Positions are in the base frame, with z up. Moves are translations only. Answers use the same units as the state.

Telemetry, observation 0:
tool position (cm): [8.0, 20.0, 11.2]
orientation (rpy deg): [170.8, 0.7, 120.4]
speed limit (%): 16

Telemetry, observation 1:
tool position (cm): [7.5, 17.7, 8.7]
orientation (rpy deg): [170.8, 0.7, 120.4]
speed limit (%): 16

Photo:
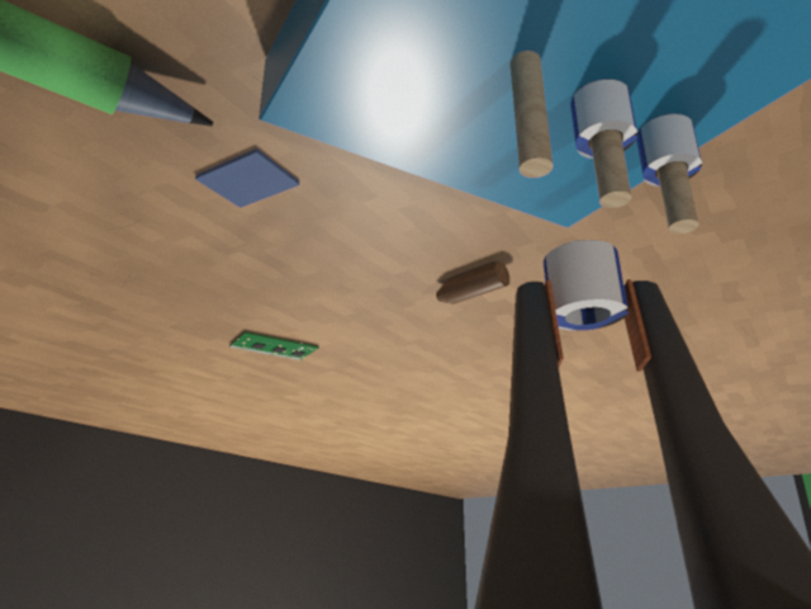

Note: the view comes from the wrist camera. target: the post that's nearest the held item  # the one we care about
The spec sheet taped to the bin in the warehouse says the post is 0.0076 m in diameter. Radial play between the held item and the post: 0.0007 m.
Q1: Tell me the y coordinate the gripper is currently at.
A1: 17.7
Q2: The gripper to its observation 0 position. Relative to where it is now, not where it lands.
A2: [0.5, 2.3, 2.5]
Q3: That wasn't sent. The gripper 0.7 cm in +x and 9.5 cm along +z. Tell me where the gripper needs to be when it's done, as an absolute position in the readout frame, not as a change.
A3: [8.2, 17.7, 18.2]
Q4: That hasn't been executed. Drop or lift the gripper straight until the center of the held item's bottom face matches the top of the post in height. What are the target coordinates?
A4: [7.5, 17.7, 6.3]
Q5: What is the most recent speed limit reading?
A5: 16%
